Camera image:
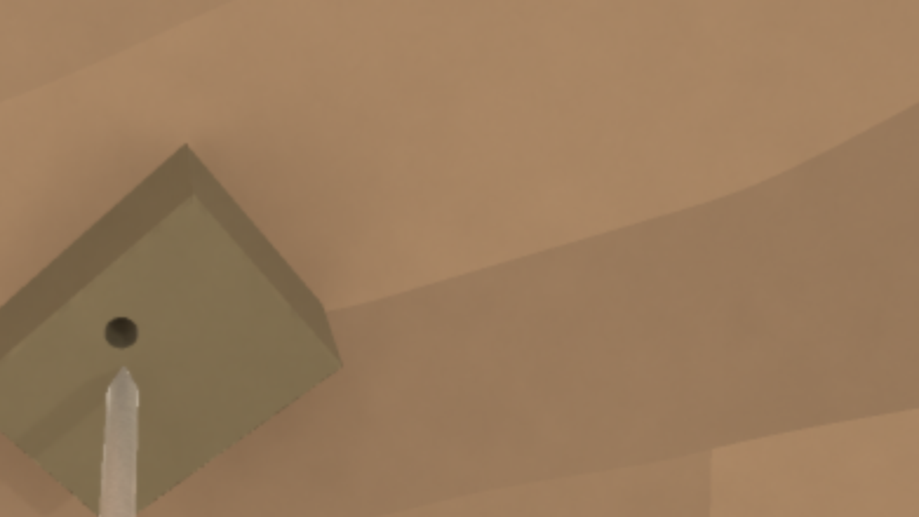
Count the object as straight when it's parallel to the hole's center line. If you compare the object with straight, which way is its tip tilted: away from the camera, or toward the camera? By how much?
Toward the camera, 2 degrees
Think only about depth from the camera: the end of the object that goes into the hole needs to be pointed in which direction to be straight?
Away from the camera
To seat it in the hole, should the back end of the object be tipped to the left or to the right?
right
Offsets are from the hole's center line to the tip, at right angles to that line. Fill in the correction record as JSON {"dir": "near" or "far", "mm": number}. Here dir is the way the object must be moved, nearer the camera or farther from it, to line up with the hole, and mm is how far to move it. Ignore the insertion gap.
{"dir": "near", "mm": 5.7}
